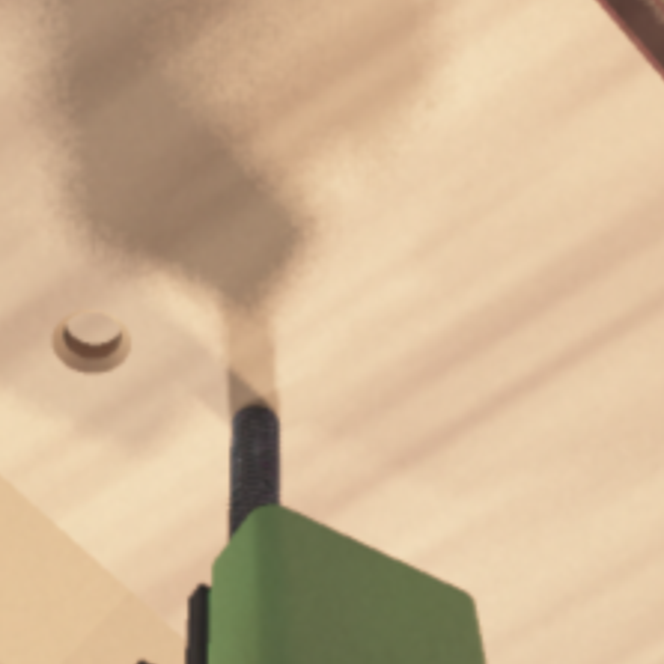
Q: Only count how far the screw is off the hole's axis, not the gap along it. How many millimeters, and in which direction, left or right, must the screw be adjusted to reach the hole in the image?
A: 9.8 mm, left

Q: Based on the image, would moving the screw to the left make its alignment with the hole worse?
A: No

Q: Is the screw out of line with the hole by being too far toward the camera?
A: No

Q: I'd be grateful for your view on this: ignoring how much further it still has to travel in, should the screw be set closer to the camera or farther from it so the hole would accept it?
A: closer
